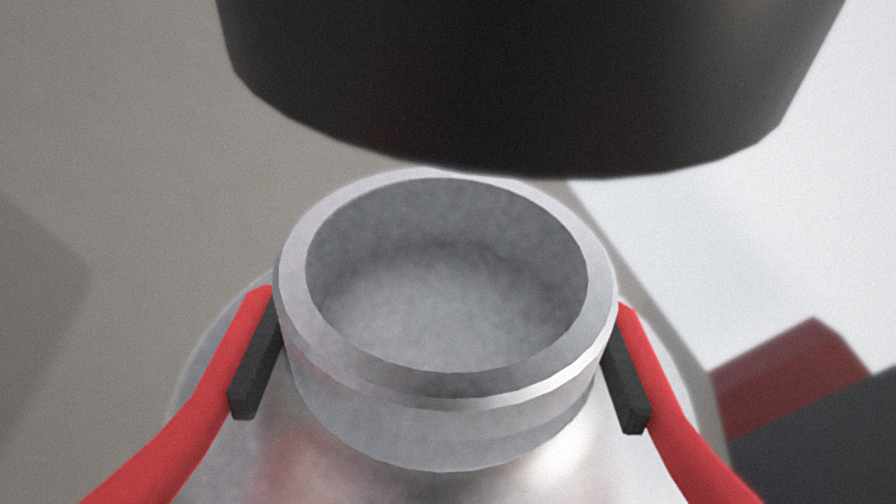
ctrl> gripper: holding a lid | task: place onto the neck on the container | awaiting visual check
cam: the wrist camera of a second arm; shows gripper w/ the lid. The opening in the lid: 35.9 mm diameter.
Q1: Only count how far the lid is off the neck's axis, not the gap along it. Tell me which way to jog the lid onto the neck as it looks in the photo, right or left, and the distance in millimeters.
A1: Left, 3 millimeters
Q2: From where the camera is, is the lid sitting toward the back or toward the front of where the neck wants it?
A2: back
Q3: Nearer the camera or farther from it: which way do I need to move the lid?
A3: Nearer the camera.
